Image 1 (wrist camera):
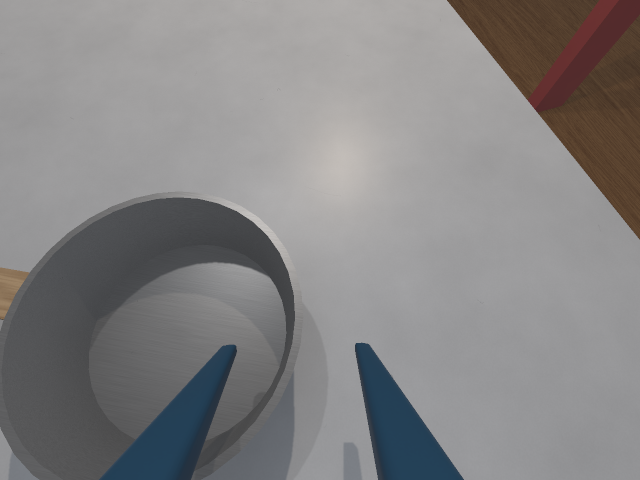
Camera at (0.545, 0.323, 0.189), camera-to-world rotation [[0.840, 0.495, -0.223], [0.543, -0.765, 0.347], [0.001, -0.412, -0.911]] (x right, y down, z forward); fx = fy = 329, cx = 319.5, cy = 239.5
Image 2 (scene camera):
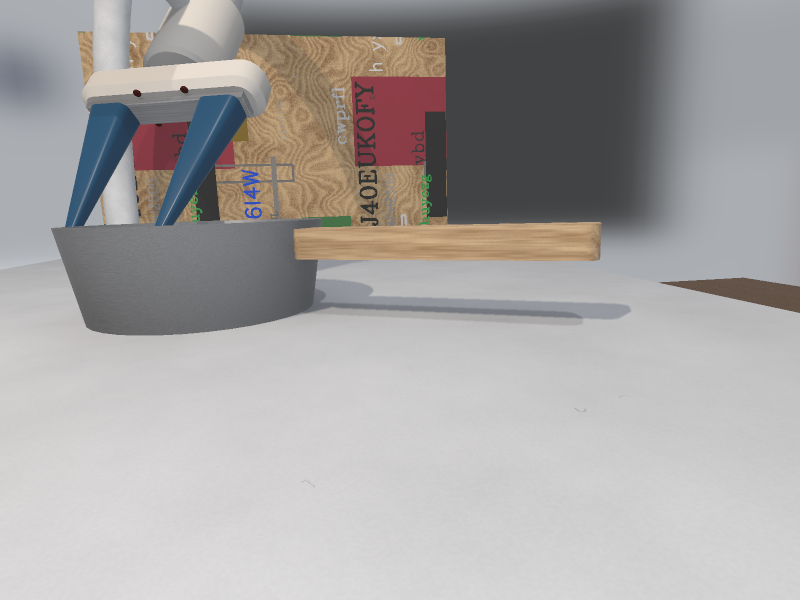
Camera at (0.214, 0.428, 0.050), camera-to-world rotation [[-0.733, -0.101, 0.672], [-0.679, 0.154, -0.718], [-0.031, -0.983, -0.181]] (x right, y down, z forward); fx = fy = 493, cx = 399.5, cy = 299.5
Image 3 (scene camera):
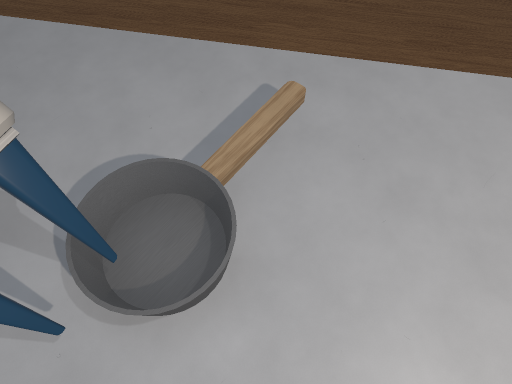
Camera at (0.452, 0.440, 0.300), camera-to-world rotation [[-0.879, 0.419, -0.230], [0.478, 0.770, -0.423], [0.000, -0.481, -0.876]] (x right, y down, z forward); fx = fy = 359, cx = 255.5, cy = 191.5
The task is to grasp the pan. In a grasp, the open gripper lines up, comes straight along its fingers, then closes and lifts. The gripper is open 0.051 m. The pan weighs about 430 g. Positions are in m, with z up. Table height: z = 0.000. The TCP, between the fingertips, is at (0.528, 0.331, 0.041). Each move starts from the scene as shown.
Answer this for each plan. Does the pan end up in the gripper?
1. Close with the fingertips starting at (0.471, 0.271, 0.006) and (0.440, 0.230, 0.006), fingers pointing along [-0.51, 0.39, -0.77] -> No
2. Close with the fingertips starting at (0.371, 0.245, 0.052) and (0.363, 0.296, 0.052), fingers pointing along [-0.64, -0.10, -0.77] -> No
